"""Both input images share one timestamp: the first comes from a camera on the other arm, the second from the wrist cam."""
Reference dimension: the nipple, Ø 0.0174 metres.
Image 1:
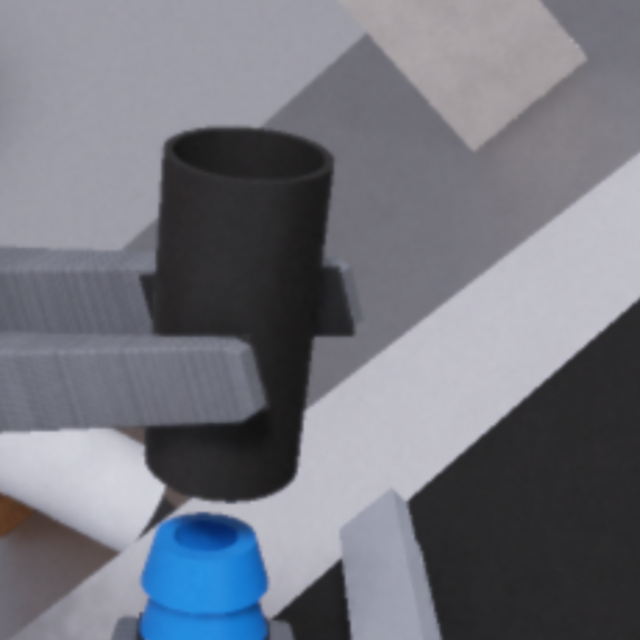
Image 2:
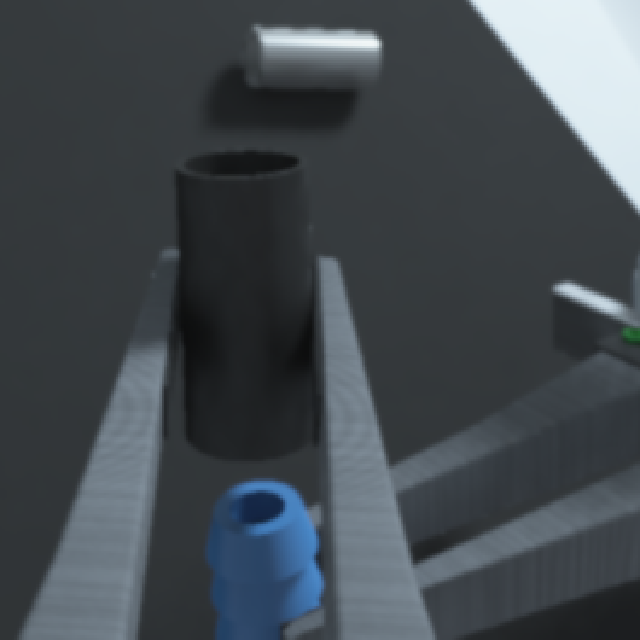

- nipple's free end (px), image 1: (205, 535)
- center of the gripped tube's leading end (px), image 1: (221, 461)
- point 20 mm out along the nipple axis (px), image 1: (209, 396)
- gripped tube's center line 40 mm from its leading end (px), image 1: (247, 169)
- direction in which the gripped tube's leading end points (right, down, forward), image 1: [-0.07, 0.89, 0.44]
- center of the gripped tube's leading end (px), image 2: (250, 432)
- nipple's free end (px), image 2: (257, 507)
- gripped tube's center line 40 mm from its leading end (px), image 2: (241, 175)
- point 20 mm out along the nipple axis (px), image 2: (243, 387)
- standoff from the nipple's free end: 11.4 mm
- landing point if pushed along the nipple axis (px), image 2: (258, 499)
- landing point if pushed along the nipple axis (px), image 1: (218, 540)

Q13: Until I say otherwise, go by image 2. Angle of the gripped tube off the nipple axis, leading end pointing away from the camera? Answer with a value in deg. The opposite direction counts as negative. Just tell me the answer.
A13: -5.6

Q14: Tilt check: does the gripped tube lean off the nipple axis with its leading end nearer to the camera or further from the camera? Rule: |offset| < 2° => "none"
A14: nearer

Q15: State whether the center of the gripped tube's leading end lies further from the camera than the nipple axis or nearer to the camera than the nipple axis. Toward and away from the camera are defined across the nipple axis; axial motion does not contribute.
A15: further

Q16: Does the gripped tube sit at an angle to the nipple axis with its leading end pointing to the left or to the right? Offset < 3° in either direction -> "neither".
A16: left

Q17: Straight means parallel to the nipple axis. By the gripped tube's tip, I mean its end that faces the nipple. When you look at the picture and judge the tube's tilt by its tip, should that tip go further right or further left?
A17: The tip should go further right.

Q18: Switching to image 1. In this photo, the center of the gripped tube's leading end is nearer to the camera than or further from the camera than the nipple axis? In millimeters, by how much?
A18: nearer, 1.1 mm
